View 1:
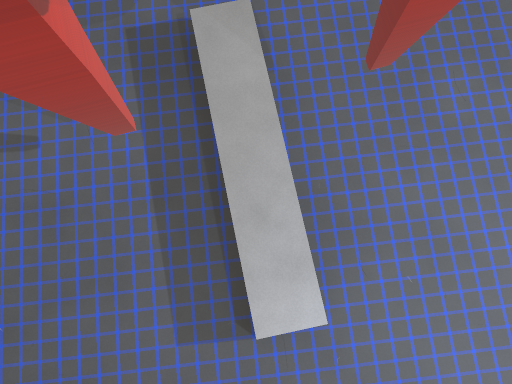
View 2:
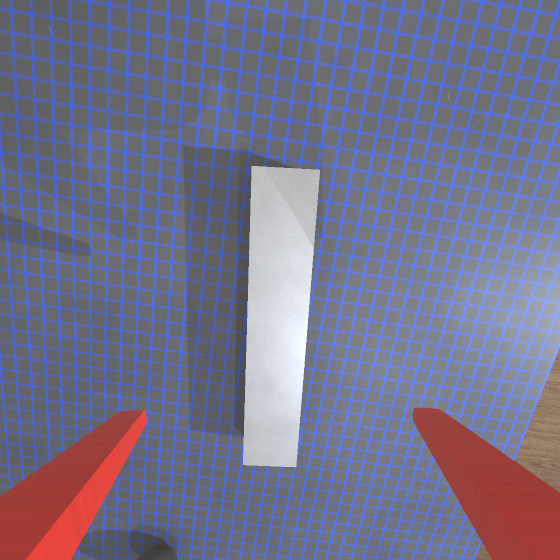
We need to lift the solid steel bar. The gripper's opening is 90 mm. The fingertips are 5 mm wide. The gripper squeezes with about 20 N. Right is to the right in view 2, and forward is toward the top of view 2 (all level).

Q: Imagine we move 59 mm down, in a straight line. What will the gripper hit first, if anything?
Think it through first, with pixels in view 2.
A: Path of the gripper's tip: [279, 414] to [279, 339]
Height above the table: 86 mm to 27 mm
Nothing is in the way.
Answer: Nothing

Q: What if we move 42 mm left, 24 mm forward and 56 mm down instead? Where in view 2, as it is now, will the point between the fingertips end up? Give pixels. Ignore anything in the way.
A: [197, 297]

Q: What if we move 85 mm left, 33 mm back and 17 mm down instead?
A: [77, 455]

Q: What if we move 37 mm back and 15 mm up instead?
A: [280, 547]

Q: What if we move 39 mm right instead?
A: [396, 414]

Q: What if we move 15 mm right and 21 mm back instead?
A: [323, 465]

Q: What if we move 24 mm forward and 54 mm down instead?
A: [279, 299]

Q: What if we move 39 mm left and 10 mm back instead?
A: [165, 438]
